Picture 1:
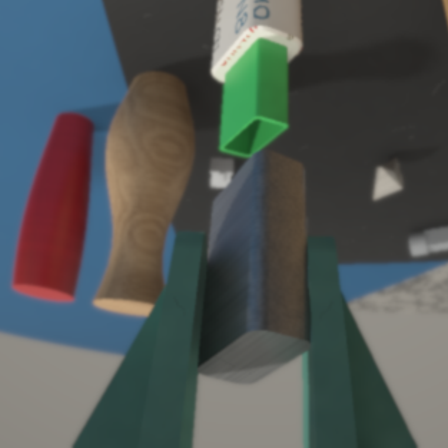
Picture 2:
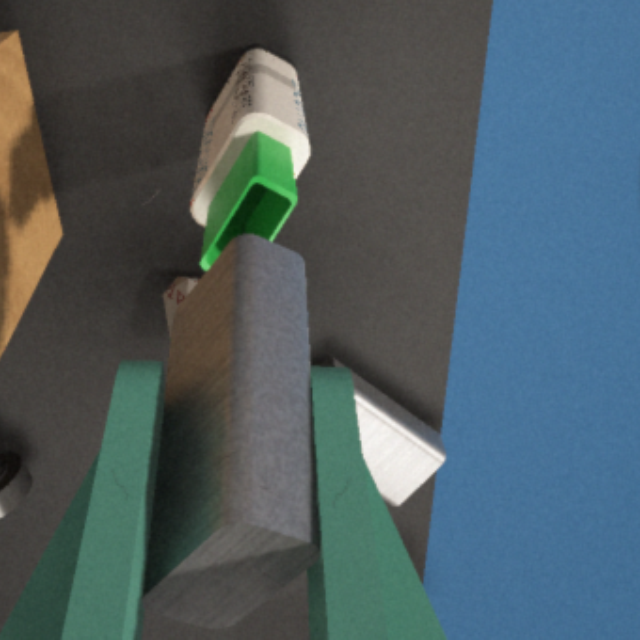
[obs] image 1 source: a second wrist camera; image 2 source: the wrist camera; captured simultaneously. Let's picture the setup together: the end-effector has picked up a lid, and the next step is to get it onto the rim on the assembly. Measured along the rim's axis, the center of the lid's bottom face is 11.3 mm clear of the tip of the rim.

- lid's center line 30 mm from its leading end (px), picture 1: (252, 334)
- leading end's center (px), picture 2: (237, 289)
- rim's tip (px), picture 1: (252, 138)

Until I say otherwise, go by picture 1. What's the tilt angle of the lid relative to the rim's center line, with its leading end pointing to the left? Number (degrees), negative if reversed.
0

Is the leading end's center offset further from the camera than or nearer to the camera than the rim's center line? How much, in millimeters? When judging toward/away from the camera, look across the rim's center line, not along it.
nearer, 2 mm

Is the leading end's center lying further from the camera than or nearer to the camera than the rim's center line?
nearer
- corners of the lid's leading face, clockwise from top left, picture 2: (241, 226), (312, 257), (234, 344), (167, 318)
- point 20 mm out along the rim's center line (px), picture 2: (246, 311)
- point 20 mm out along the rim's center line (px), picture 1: (249, 235)
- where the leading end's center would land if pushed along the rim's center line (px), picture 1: (258, 132)

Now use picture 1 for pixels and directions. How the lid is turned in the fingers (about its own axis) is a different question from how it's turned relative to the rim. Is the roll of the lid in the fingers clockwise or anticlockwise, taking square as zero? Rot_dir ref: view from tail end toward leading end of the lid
clockwise

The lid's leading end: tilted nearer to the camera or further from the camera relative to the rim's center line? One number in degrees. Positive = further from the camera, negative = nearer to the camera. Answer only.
18
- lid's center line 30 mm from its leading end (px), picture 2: (229, 531)
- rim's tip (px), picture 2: (248, 232)
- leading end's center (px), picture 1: (257, 186)
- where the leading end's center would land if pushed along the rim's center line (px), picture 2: (239, 246)
